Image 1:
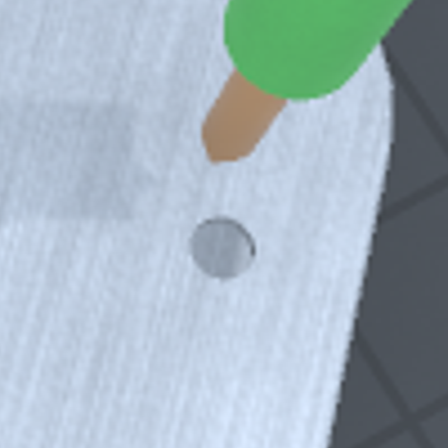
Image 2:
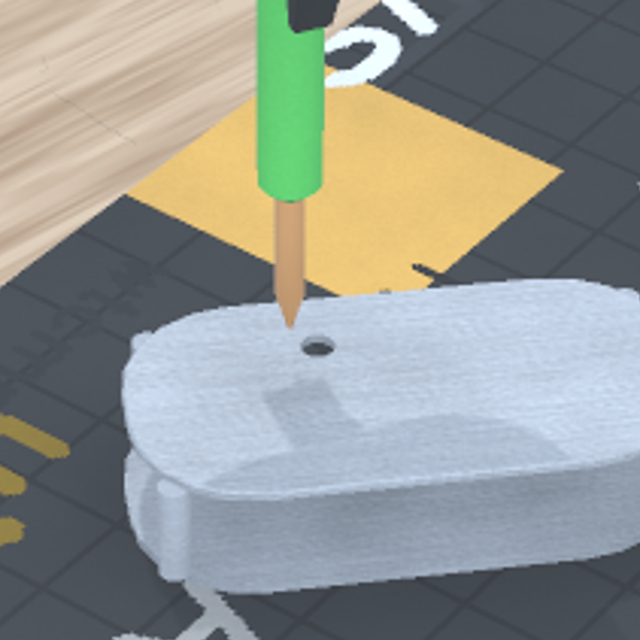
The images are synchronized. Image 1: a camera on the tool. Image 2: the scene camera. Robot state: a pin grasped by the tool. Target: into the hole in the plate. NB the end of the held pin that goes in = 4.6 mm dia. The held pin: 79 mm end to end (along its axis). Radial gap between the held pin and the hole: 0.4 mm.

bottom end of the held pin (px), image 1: (212, 159)
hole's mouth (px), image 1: (222, 248)
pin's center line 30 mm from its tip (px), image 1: (298, 26)
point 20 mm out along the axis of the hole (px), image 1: (275, 178)
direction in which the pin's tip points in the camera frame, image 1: [-0.02, 0.28, 0.96]
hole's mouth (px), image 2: (317, 346)
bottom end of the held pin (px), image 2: (289, 327)
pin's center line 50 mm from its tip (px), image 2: (290, 67)
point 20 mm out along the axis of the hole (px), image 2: (318, 246)
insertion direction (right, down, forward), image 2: [-0.06, 0.80, 0.60]
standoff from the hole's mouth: 7.0 mm
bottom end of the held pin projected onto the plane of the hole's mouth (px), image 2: (289, 362)
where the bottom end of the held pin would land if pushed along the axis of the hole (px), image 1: (196, 184)
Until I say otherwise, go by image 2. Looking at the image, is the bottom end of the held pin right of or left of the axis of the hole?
left
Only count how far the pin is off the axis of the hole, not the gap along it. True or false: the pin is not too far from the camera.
True
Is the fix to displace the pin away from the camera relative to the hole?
Yes
